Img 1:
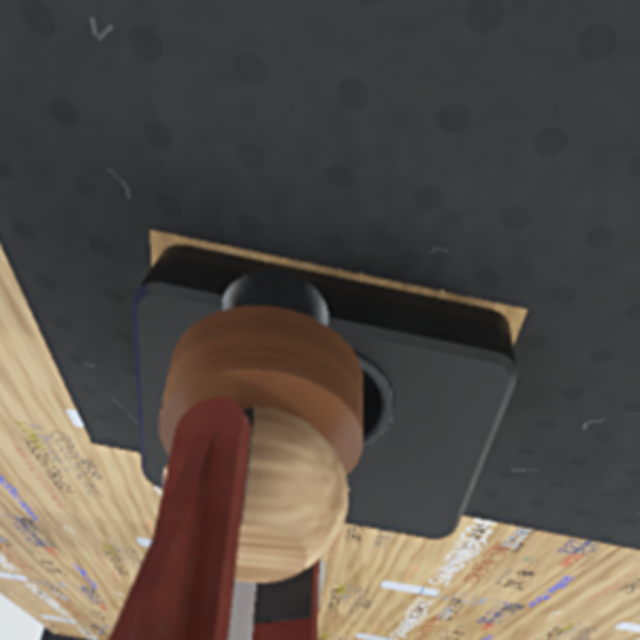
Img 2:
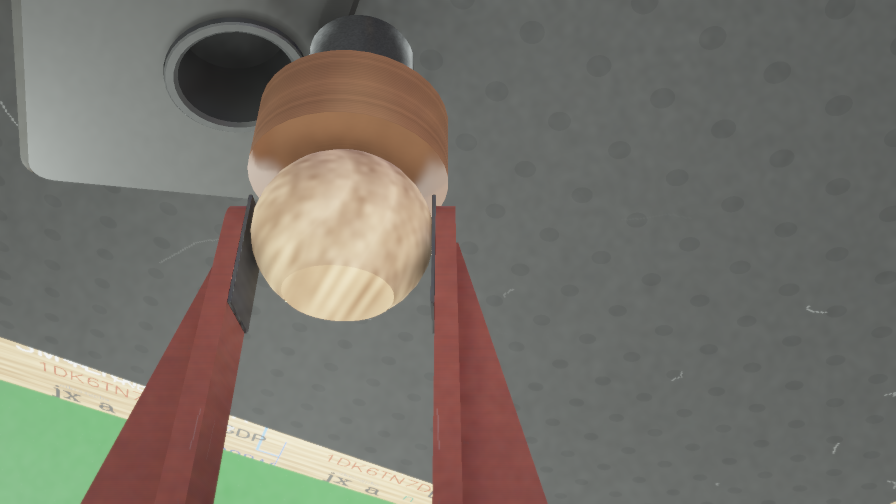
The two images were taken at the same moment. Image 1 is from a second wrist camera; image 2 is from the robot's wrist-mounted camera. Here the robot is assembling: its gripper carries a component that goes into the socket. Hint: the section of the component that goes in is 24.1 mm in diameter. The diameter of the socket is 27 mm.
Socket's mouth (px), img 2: [238, 82]
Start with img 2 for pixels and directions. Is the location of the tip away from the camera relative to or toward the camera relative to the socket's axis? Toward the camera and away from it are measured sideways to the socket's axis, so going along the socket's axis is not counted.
Toward
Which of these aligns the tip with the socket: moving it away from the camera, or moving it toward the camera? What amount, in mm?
Away, 6.1 mm
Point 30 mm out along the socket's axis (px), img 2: [246, 175]
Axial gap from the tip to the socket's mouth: 3.0 mm
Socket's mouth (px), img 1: [330, 405]
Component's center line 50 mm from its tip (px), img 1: [257, 488]
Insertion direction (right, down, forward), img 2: [-0.23, -0.80, 0.56]
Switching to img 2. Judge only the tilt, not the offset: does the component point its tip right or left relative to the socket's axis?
Right
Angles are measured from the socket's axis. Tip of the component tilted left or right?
Right
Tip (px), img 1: [275, 311]
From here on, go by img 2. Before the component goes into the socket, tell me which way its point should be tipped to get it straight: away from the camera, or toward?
Away
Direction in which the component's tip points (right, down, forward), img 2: [0.00, -0.83, 0.55]
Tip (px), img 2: [362, 55]
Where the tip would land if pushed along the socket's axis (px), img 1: [277, 305]
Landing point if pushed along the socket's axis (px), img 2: [360, 47]
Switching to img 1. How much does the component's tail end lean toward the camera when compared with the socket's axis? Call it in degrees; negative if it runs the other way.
-11
